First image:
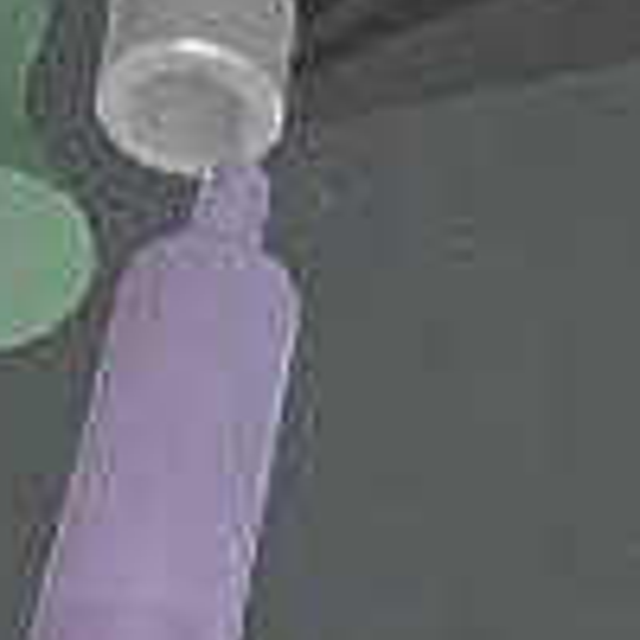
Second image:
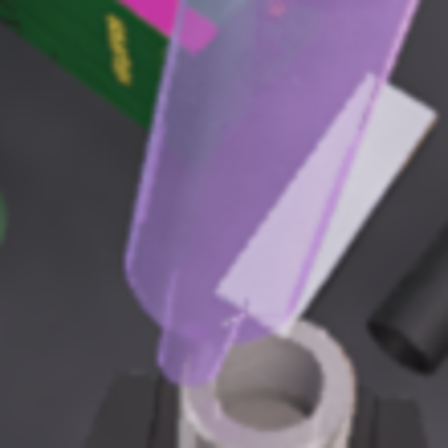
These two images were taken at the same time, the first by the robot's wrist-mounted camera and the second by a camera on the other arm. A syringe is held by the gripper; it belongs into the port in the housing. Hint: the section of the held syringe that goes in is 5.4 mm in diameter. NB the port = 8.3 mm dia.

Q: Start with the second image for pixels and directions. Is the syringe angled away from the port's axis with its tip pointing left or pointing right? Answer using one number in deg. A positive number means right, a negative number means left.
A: -8
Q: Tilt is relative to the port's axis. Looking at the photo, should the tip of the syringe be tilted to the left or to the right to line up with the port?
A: To the right.
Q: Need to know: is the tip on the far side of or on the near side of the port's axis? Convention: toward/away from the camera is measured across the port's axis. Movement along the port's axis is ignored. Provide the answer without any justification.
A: Far side
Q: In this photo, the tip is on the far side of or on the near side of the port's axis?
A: Far side
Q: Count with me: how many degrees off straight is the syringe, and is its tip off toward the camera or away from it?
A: 2 degrees, away from the camera.
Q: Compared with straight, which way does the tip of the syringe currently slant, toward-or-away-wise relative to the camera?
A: Away from the camera
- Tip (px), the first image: [237, 182]
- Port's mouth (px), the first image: [189, 114]
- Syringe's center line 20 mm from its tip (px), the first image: [191, 384]
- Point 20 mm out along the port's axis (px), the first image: [159, 346]
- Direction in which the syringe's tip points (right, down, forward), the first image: [0.12, -0.75, 0.65]
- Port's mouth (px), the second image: [268, 382]
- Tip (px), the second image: [189, 360]
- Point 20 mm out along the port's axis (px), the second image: [285, 210]
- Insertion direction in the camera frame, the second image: [-0.13, 0.60, 0.79]
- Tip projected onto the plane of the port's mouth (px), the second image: [189, 370]
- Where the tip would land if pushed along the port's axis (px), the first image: [238, 166]
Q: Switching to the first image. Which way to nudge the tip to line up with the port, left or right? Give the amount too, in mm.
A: 4 mm left
